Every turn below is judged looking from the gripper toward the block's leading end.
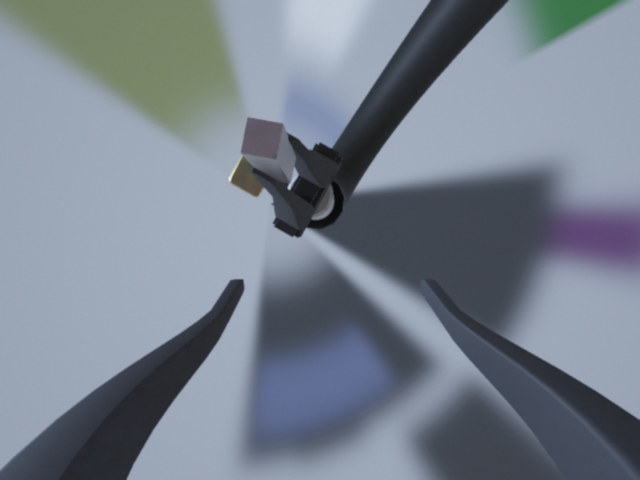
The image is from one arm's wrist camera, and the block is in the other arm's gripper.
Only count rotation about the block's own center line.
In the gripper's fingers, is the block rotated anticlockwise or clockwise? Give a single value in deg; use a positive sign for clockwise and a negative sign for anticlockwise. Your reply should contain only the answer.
19
